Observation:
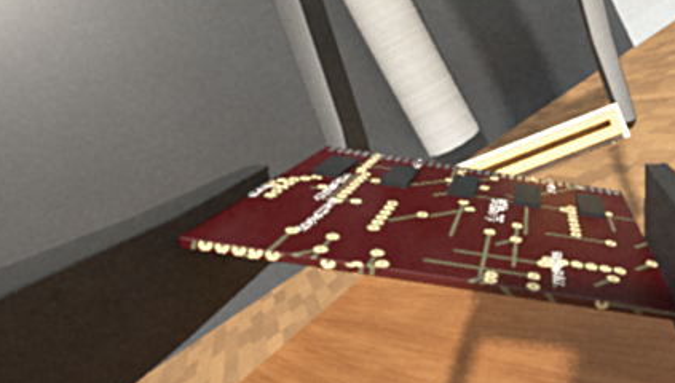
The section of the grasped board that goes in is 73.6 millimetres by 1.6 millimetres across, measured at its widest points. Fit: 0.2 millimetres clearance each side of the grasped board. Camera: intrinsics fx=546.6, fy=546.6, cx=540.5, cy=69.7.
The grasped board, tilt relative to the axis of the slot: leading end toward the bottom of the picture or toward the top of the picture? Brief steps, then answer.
Leading end at x=474, y=171
50 mm back along its center line: x=439, y=259
If it were straight, that would be at x=411, y=169
The difference has a component of 91.2 px toward the bottom of the picture
At about 6.51 px/mm, that's 91.2 / 6.51 = 14.0 mm
Its back end leans asin(14.0 / 50) = 16° that way, so its leading end points toward the top of the picture
Answer: Up
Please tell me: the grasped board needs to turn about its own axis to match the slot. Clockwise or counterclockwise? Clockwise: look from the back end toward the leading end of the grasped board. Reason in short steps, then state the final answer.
Across its leading end, its midline runs from x=333, y=149 to x=614, y=192
Matched to the slot, that would run from x=344, y=222 to x=607, y=119
So it's rolled about 31° clockwise
Answer: Counterclockwise
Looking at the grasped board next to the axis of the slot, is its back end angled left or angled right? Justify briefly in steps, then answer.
Leading end at x=474, y=171
50 mm back along its center line: x=439, y=259
If it were straight, that would be at x=411, y=169
The difference has a component of 27.3 px right
At about 6.18 px/mm, that's 27.3 / 6.18 = 4.4 mm
Its back end leans asin(4.4 / 50) = 5° that way, so its leading end points left
Answer: Right
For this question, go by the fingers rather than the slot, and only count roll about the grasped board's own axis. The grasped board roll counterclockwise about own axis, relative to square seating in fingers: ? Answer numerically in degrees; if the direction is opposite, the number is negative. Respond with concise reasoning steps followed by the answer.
Across its leading end, its midline runs from x=333, y=149 to x=614, y=192
Square in the fingers, that would run from x=332, y=172 to x=616, y=170
So it's rolled about 9° clockwise
Answer: -9
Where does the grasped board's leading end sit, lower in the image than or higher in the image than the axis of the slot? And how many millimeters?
0.0 mm
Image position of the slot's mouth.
x=484, y=171
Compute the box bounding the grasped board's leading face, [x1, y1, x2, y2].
[333, 146, 614, 195]
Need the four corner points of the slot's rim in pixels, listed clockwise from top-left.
x=362, y=215, x=605, y=120, x=608, y=127, x=364, y=222
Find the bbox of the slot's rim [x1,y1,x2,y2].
[362, 120, 608, 222]
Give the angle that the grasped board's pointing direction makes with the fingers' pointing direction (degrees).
0
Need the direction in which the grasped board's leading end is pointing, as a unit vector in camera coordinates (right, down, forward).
[-0.01, -0.09, 1.00]
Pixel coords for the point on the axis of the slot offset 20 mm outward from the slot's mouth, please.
x=469, y=171
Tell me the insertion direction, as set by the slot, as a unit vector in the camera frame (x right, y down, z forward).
[0.08, 0.19, 0.98]
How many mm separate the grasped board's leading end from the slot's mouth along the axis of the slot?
Hard to tell when looking along the axis: roughly 5 to 21 mm. A look from the side would help.
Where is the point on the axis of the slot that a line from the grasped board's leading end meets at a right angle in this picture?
x=474, y=171
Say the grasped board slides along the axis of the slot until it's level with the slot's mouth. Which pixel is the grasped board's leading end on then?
x=484, y=171
